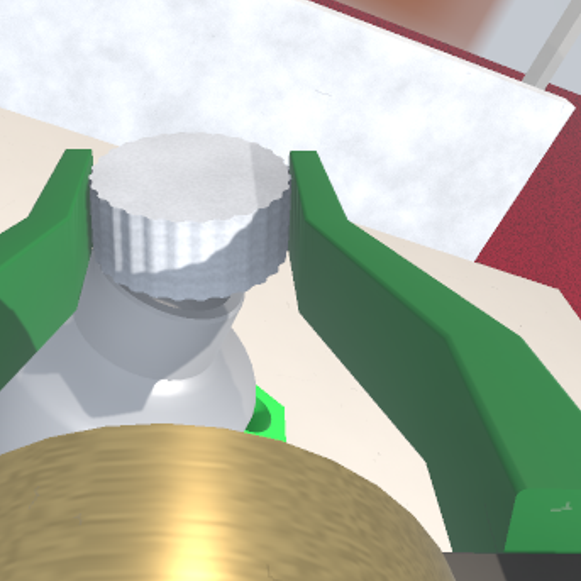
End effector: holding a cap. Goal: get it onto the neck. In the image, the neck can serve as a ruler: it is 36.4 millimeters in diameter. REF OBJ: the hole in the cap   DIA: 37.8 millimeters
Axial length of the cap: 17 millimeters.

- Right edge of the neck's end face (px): (241, 297)
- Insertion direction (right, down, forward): [-0.37, 0.84, 0.40]
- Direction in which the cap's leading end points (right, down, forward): [0.00, 0.92, 0.40]
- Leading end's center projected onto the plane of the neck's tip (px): (175, 275)
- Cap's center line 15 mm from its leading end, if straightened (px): (216, 187)
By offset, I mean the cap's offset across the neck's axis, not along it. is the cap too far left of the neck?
no
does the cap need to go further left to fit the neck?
yes
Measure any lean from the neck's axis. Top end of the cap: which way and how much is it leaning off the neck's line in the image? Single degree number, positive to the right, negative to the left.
-21°
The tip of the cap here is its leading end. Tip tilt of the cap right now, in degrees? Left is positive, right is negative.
-21°
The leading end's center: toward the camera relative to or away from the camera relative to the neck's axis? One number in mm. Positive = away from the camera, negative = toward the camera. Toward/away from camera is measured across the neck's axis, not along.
-3.5
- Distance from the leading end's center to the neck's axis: 3.9 mm
